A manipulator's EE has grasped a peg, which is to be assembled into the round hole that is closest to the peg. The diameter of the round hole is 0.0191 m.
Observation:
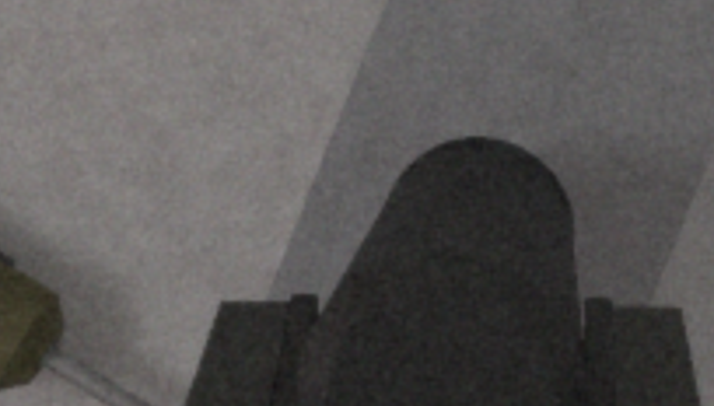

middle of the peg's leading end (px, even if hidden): [474, 243]
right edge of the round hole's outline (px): [575, 234]
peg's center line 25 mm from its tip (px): [467, 276]
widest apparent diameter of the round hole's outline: 195 px
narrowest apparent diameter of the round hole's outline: 193 px
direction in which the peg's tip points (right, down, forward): [0.03, -0.11, 0.99]
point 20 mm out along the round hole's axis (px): [472, 249]
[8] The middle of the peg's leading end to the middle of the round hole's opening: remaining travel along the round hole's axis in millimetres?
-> Hard to tell when looking along the axis: about 2 to 30 mm. A side view would help.
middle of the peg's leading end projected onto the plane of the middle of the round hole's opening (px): [477, 237]
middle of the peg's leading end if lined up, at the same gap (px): [475, 240]
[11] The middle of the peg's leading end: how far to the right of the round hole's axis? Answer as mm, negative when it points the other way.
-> 0.0
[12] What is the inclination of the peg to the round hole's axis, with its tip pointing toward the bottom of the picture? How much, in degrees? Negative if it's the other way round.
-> -2
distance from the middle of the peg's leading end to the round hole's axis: 0.3 mm
